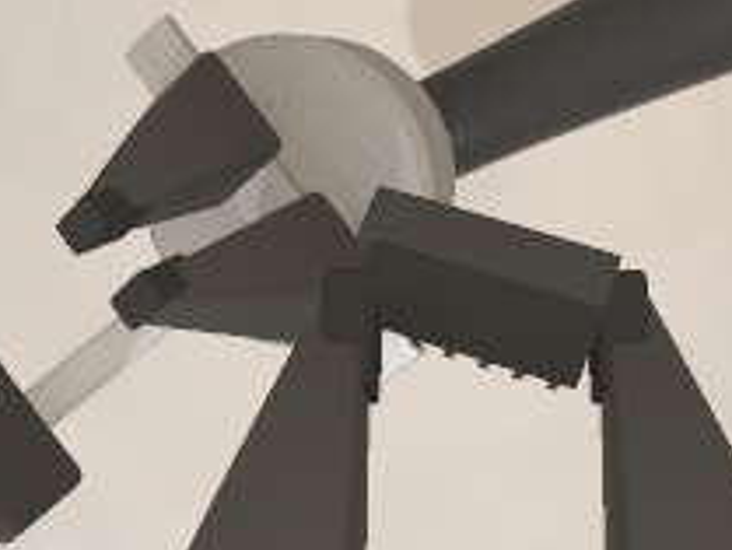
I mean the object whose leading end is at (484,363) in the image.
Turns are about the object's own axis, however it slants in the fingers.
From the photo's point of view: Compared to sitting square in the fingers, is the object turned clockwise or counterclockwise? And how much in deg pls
Clockwise, 18.4°
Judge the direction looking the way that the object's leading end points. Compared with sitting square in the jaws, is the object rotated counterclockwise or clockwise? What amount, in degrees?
Clockwise, 18.4°
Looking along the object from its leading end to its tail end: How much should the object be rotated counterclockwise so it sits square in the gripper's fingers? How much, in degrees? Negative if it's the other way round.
-18.4
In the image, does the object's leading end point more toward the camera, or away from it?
Away
